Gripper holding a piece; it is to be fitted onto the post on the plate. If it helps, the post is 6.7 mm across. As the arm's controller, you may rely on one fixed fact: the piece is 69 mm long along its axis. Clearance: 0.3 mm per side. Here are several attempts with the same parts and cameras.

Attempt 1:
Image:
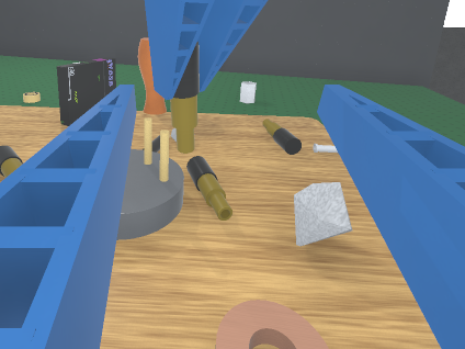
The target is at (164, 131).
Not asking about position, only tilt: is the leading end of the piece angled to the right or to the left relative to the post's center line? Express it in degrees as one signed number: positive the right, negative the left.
4
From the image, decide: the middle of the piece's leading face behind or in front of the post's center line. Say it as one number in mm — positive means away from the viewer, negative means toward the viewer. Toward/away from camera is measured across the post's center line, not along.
-30.0
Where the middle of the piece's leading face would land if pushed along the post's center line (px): (185, 150)

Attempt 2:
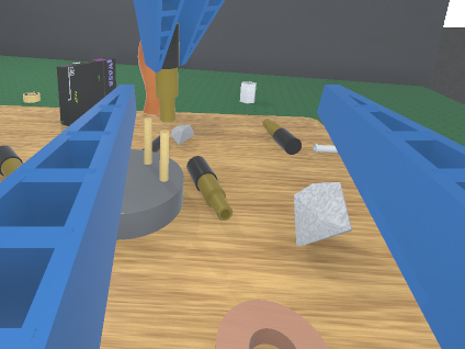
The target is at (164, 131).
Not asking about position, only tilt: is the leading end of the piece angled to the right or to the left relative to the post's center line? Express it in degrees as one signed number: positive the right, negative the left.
3
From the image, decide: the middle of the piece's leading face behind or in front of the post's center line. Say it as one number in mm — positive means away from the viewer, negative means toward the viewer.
1.5
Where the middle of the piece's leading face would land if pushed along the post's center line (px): (167, 130)

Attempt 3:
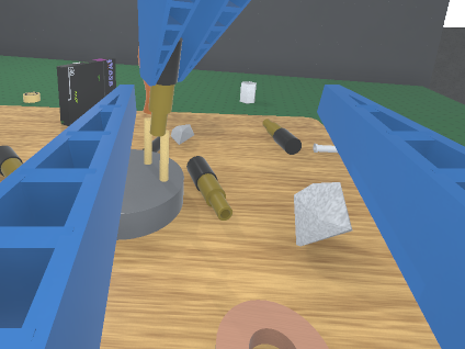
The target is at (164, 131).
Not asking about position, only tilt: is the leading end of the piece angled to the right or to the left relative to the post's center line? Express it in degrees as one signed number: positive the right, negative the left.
-5
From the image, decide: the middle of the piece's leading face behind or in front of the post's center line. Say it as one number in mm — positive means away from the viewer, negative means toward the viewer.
-6.4
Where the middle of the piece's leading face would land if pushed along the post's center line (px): (157, 134)

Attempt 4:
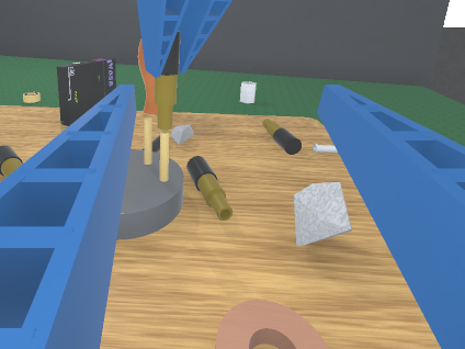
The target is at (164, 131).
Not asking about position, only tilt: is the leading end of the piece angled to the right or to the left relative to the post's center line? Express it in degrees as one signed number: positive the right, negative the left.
0
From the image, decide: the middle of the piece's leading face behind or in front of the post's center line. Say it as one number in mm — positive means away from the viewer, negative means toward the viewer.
0.0
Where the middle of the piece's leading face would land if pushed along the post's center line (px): (164, 131)

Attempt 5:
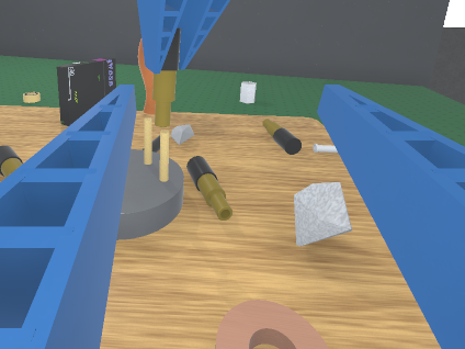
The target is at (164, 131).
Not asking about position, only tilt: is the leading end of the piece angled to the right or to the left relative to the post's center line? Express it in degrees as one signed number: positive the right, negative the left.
-2
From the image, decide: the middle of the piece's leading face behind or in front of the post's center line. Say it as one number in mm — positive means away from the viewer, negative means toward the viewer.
-2.1
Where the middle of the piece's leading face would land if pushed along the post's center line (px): (162, 132)

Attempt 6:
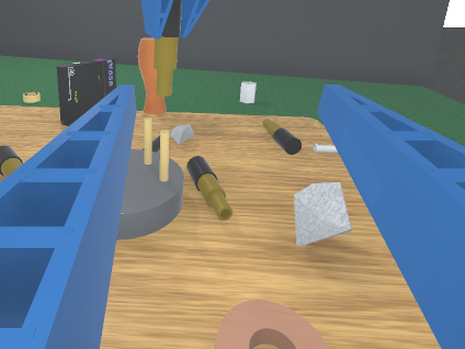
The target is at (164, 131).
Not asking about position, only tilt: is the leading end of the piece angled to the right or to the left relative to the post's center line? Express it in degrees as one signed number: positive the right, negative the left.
-1
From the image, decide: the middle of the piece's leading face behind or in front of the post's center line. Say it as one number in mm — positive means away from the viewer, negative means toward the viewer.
-1.7
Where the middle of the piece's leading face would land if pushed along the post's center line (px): (163, 132)

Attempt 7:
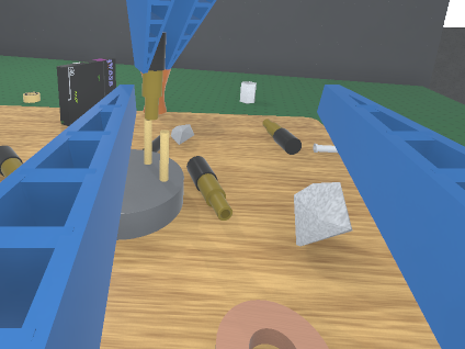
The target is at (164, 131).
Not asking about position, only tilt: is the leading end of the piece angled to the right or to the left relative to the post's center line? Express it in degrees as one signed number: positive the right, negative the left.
-1
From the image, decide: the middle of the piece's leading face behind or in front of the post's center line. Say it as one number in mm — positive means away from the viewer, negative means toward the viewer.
26.8
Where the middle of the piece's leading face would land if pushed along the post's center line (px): (151, 118)
